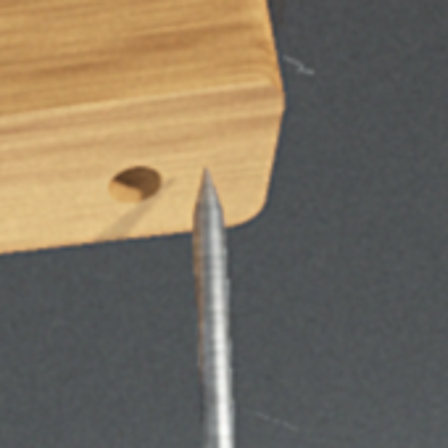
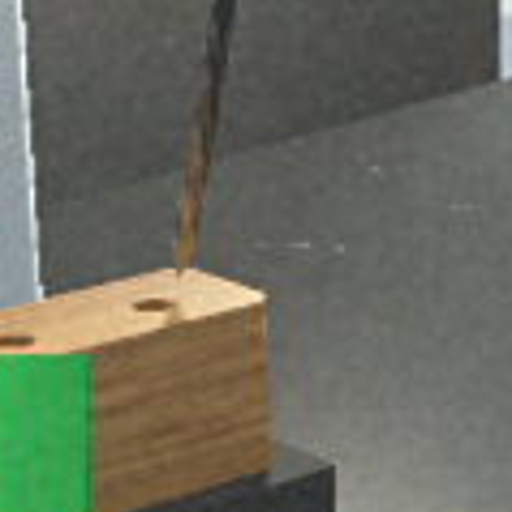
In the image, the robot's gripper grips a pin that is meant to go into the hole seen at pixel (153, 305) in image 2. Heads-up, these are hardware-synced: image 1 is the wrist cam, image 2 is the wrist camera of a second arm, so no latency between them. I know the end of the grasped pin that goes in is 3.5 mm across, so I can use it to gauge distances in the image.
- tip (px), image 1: (206, 168)
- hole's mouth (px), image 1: (135, 185)
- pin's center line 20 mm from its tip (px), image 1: (213, 346)
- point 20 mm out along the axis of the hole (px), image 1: (152, 331)
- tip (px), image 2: (178, 276)
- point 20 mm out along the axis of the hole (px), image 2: (146, 173)
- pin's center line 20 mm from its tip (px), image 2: (197, 164)
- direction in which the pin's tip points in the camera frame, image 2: [-0.12, 0.81, 0.57]
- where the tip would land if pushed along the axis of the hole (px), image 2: (179, 289)
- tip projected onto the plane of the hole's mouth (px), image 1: (203, 154)

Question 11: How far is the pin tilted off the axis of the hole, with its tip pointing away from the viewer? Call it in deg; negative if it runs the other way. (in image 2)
19

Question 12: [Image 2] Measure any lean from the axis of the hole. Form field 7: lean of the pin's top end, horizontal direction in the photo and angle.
Right, 10°

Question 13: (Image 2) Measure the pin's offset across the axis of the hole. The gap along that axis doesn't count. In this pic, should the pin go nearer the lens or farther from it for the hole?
Nearer

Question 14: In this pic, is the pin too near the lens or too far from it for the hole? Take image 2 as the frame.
Too far

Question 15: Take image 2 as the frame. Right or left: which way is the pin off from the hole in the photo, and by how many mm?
Right, 4.0 mm

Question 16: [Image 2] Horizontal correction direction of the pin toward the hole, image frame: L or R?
L

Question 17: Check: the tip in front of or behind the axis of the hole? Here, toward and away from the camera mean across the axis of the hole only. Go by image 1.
in front

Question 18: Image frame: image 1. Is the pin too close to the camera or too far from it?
Too close
